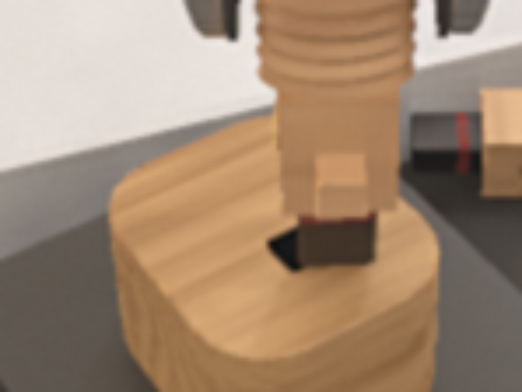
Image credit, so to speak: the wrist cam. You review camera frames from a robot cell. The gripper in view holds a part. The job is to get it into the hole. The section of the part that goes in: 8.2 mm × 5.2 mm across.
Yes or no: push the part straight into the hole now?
No. Twist the part 31° counterclockwise, as seen from its back end. Shift the part 3 mm left and 3 mm away from the camera. Then slide it straight in.
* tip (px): [337, 249]
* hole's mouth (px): [311, 241]
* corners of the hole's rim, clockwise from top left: [260, 241], [331, 208], [363, 241], [291, 276]
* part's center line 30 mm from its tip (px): [336, 20]
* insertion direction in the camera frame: [0.02, 0.78, 0.63]
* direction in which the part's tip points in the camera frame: [0.01, 0.78, 0.63]
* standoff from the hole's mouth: 2 mm
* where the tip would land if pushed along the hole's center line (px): [337, 259]
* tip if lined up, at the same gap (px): [311, 231]
